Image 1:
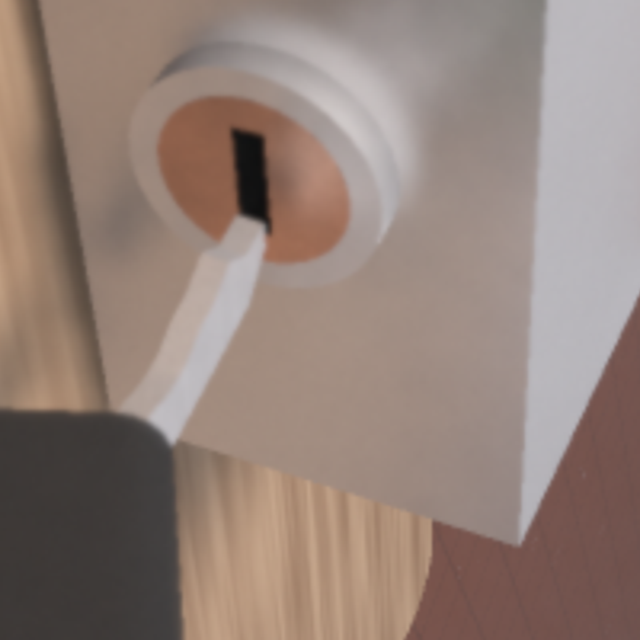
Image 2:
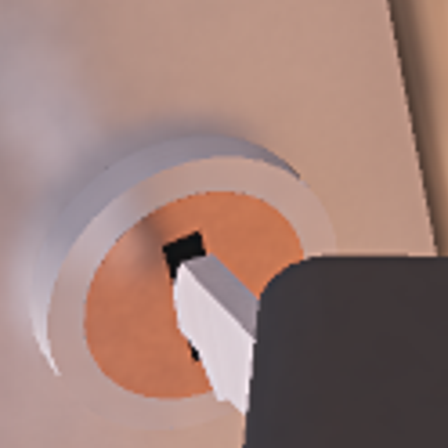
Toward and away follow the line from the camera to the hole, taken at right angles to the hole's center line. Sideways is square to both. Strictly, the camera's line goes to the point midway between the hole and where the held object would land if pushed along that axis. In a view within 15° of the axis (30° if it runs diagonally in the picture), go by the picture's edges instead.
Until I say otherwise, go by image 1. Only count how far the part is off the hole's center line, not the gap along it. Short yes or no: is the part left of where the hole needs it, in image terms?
No
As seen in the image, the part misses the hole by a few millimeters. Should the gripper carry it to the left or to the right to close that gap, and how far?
To the left, 1.9 mm
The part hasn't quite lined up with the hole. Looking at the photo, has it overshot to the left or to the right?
It has overshot to the right.
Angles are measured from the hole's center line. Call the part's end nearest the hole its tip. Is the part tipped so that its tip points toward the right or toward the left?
Its tip points toward the left.
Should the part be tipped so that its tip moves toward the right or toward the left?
Its tip should move toward the right.
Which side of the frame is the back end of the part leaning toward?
Right
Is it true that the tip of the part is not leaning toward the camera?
No
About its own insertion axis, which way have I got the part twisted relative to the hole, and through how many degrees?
Clockwise, through 6 degrees.
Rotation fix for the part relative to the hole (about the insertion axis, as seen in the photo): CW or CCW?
CCW
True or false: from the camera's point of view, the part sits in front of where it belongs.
False
